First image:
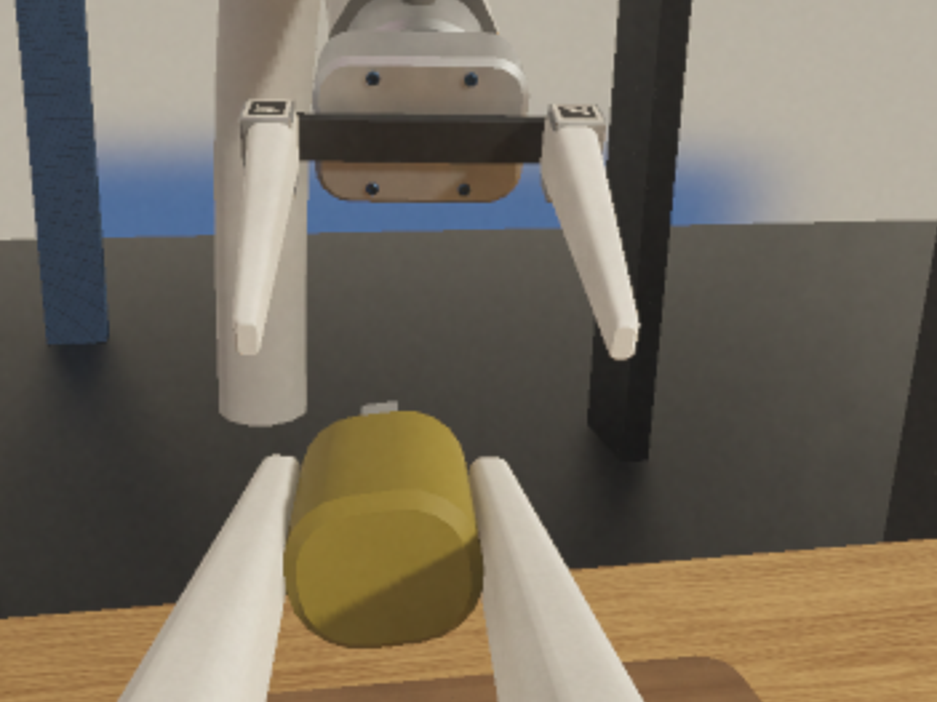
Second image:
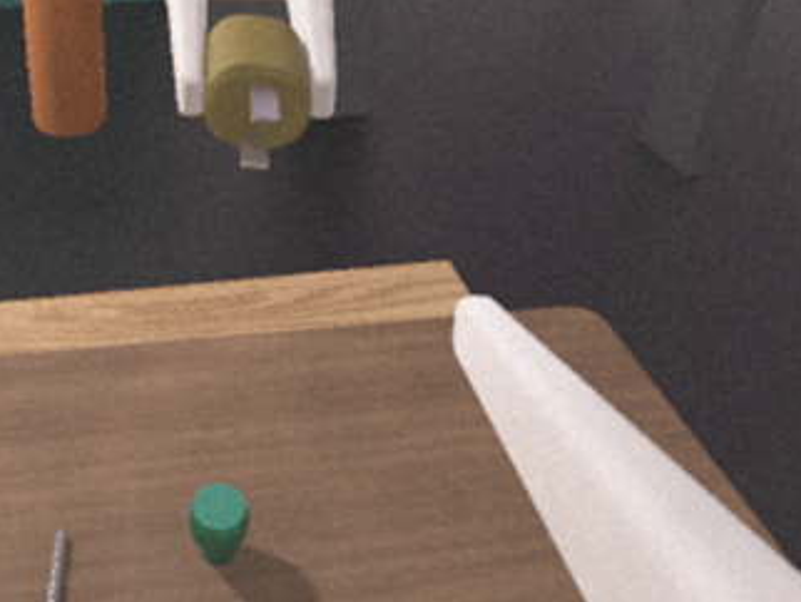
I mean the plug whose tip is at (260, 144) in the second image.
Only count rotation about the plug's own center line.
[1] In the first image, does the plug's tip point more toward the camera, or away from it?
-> Away

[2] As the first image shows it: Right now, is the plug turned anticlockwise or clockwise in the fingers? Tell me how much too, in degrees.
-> Anticlockwise, 9°

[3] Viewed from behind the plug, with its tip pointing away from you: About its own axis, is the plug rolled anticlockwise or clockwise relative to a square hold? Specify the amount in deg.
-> Anticlockwise, 9°
